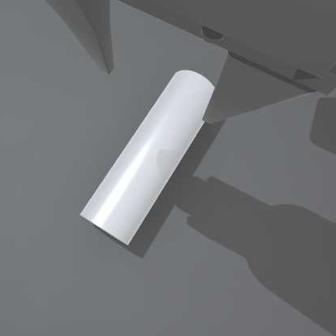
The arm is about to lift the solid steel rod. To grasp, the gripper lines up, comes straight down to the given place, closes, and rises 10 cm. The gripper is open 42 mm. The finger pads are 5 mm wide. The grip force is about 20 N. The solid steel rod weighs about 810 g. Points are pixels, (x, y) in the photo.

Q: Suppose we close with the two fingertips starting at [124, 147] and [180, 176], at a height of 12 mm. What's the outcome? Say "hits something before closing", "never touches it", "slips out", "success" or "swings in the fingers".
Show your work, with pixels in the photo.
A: Way in: clear.
The fingers overlap it by 23 mm from their tips.
Width at the pads: 34 mm
Once gripped, the pads press on it head-on.
Weight: about 810 g
Center of mass: [152, 155], 3 mm horizontally from the middle of where it's gripped
The pads can hold that.
Answer: success
